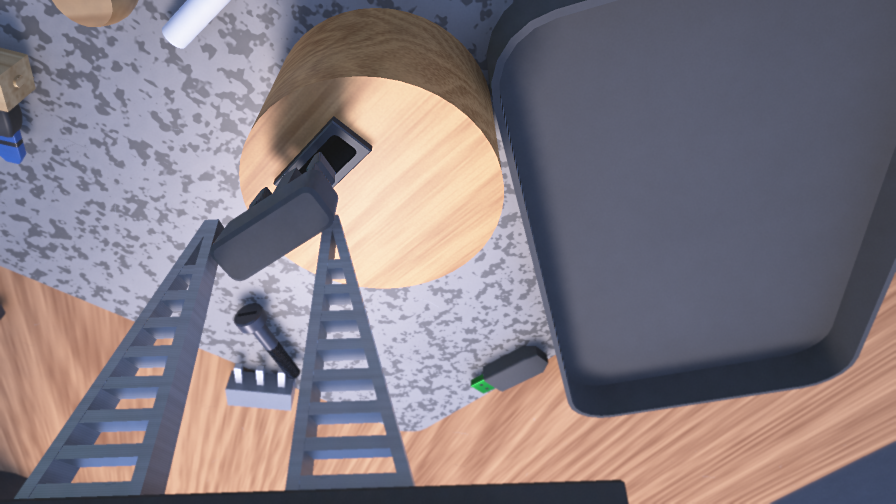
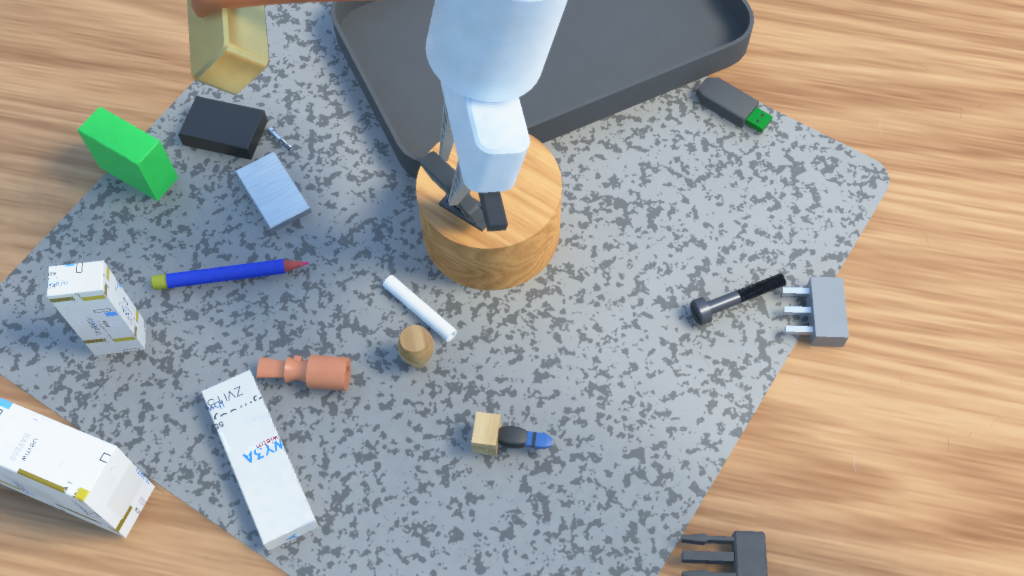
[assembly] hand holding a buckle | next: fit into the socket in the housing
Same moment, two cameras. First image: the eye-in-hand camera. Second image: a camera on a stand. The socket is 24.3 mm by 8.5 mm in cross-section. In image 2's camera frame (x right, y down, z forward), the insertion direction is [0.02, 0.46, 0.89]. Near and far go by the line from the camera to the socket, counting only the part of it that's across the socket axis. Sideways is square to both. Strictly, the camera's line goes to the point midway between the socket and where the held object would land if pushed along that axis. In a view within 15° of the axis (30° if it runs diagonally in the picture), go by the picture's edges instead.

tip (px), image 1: (298, 181)
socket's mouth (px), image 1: (320, 168)
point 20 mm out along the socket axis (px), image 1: (308, 212)
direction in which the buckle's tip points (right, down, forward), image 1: [-0.12, -0.41, 0.90]
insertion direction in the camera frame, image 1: [-0.01, -0.70, 0.72]
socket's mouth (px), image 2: (467, 207)
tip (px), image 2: (471, 211)
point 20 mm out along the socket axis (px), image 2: (465, 187)
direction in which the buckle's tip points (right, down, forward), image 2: [0.36, 0.47, 0.80]
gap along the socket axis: 5 mm
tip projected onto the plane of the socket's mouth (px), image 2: (471, 215)
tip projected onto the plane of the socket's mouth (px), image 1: (301, 172)
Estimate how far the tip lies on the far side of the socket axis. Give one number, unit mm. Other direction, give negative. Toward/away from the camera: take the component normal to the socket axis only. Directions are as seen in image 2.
-6
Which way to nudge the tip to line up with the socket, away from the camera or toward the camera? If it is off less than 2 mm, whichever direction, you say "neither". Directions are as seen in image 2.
away
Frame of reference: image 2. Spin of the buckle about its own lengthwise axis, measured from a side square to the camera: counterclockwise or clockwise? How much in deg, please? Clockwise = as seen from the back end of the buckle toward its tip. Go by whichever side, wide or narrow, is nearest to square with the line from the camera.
counterclockwise, 8 degrees
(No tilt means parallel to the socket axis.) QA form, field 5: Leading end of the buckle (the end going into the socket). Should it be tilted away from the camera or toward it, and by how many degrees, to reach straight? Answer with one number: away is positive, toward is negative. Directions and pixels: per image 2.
5°
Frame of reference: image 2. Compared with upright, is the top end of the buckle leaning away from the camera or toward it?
away
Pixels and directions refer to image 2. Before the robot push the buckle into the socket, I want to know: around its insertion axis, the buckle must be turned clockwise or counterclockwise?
Counterclockwise
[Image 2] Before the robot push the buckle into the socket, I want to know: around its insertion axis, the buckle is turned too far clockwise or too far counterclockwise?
Too far clockwise
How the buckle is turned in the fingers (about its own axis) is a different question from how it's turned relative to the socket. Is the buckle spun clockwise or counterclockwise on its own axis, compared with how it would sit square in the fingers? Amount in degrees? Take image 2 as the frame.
counterclockwise, 28 degrees
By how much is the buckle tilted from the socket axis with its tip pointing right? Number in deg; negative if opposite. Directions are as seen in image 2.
20
